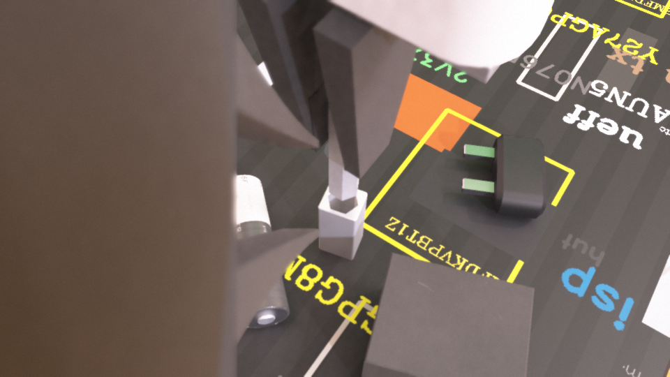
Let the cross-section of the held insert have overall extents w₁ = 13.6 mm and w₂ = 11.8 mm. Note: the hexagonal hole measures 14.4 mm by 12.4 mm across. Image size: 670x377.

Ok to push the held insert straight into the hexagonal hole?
Not yet. Turn the held insert 16° counterclockwise, as seen from its rear end. Then slide it straight in.

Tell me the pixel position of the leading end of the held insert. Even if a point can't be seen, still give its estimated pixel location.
(343, 188)

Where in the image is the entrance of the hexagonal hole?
(342, 199)

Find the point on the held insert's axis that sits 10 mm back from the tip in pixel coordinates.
(344, 174)

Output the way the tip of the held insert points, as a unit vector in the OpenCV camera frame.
[-0.01, 0.55, 0.83]

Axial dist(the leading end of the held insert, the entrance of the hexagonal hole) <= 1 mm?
No

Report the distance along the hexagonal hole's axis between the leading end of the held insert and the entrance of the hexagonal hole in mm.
9 mm

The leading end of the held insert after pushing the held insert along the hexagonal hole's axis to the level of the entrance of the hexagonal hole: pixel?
(343, 200)

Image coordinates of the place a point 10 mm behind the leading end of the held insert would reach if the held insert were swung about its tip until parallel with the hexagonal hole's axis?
(344, 174)

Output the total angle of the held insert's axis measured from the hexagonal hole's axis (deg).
0°
